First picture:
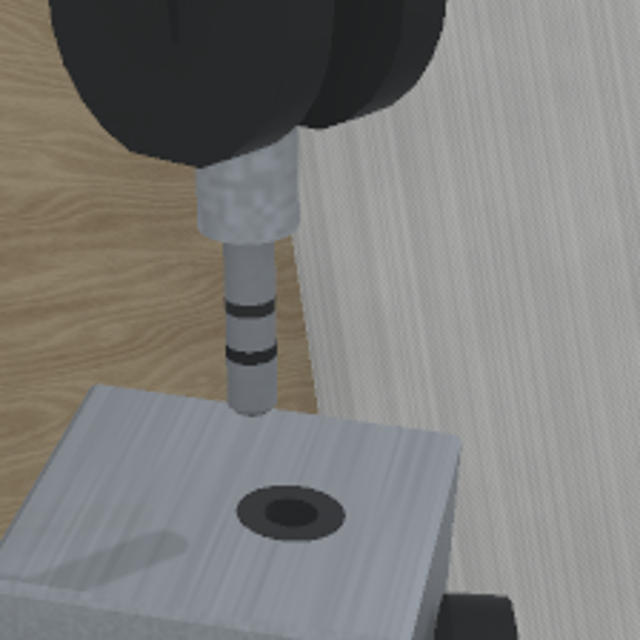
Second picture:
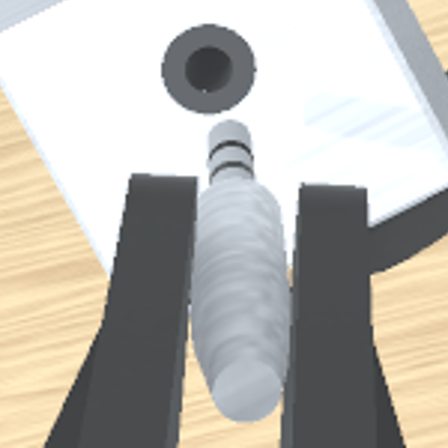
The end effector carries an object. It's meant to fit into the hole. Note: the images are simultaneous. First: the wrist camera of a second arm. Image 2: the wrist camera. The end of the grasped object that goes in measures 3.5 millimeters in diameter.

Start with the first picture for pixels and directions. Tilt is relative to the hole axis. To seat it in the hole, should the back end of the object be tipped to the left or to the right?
right

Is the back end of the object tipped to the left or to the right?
left
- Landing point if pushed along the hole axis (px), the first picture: [245, 509]
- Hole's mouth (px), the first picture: [290, 513]
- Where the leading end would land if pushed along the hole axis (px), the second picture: [231, 100]
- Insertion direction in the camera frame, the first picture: [-0.08, 0.95, 0.31]
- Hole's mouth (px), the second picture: [208, 69]
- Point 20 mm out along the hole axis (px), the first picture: [310, 254]
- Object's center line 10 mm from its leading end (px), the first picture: [249, 277]
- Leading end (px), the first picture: [252, 408]
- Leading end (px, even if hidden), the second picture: [229, 137]
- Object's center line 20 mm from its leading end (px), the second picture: [237, 261]
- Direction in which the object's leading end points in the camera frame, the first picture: [0.00, 0.95, 0.31]
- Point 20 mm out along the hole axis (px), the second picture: [201, 165]

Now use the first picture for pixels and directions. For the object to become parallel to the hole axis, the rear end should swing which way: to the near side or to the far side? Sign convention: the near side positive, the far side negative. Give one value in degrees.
0

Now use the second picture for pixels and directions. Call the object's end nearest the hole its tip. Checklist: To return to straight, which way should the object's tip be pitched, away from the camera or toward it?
The tip should be pitched 4° away from the camera.

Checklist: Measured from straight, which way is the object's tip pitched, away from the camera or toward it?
The tip is pitched 4° toward the camera.
